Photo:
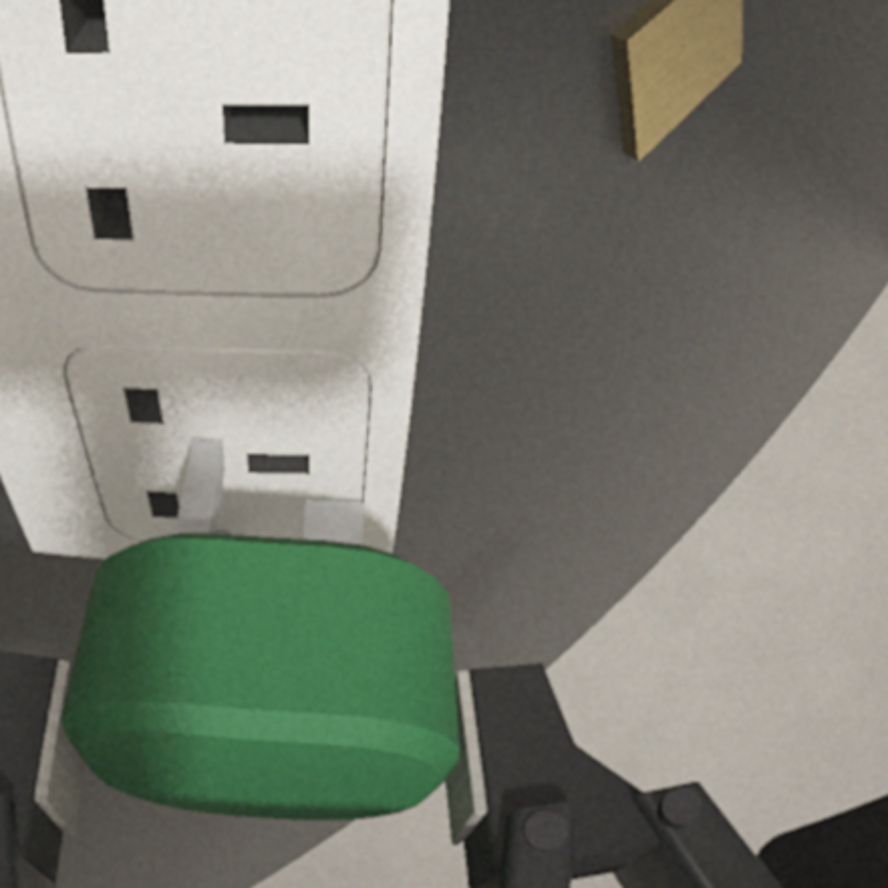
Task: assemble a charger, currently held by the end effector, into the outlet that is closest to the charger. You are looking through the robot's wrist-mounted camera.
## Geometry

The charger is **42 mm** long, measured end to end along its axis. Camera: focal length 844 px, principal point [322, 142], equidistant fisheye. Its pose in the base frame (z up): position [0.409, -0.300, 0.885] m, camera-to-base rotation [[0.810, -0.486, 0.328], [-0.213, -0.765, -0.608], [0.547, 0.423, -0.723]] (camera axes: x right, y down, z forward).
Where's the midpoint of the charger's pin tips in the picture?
[280, 503]

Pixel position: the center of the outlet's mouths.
[223, 462]

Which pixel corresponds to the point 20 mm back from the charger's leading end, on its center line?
[270, 626]

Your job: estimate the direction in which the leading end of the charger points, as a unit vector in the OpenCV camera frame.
[0.03, -0.51, 0.86]

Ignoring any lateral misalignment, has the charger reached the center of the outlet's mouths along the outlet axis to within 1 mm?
Yes

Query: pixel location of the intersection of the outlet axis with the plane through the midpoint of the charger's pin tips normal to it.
[222, 466]

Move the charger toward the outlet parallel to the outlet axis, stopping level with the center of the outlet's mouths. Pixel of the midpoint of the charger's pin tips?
[281, 499]

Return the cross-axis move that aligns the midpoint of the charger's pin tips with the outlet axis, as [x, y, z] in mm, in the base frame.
[-3.9, 9.7, -4.2]

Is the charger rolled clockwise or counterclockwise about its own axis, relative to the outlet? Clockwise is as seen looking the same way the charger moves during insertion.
Clockwise

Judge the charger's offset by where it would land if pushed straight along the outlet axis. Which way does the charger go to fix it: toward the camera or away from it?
Toward the camera, 7.6 mm.

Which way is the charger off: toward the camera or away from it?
Away from the camera, 7.6 mm.

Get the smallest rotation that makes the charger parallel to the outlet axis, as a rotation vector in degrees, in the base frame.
[0, 2, 0]

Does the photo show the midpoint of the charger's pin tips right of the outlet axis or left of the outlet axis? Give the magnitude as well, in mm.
8.4 mm right

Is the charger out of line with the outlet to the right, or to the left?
right

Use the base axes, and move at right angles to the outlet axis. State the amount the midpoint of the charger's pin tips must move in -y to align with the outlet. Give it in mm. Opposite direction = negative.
-9.7

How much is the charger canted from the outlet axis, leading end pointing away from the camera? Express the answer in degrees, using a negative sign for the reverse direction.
-1.0
